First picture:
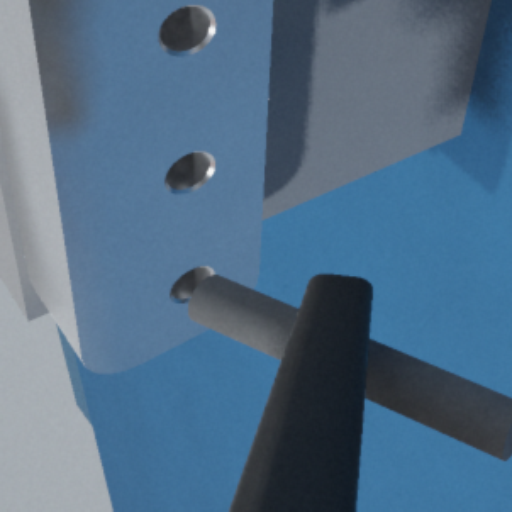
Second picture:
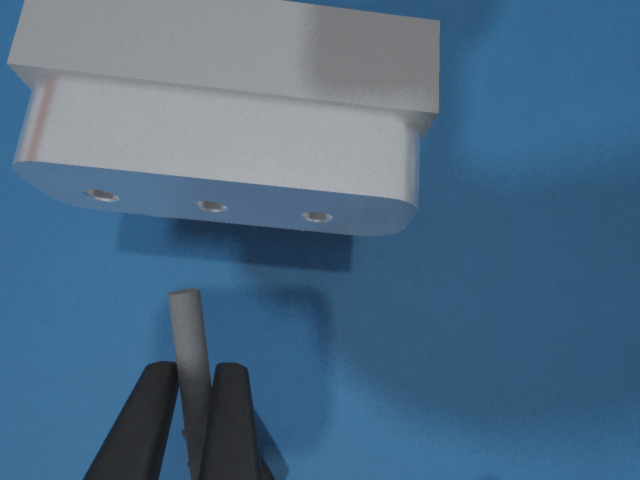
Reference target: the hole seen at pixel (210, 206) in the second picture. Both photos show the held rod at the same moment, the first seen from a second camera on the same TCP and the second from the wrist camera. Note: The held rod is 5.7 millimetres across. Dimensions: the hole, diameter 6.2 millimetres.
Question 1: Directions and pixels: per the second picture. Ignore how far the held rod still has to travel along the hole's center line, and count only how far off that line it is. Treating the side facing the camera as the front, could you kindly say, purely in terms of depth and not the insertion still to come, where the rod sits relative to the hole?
In front of it
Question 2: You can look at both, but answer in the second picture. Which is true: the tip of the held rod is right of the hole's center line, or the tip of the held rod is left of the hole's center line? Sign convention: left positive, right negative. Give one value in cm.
0.26
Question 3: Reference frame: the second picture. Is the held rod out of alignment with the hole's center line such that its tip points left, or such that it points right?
Left
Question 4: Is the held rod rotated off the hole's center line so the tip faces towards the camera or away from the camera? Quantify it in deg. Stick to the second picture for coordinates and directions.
Towards, 15 degrees
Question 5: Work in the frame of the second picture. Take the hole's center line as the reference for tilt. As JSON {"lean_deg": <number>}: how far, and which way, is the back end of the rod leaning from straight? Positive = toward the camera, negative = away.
{"lean_deg": -15}
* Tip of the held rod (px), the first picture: (207, 298)
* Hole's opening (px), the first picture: (190, 173)
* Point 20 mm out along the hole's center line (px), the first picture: (272, 265)
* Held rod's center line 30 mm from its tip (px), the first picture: (425, 393)
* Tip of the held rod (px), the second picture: (184, 291)
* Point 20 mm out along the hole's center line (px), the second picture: (197, 300)
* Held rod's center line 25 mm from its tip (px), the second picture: (200, 422)
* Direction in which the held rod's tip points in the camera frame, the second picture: [-0.10, -0.99, -0.06]
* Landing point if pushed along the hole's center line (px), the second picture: (199, 192)
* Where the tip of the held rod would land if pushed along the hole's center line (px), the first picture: (129, 201)
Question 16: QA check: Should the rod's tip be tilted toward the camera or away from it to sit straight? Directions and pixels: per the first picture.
The tip should be tilted 4° toward the camera.
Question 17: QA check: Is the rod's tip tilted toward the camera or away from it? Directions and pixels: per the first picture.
The tip is tilted 4° away from the camera.
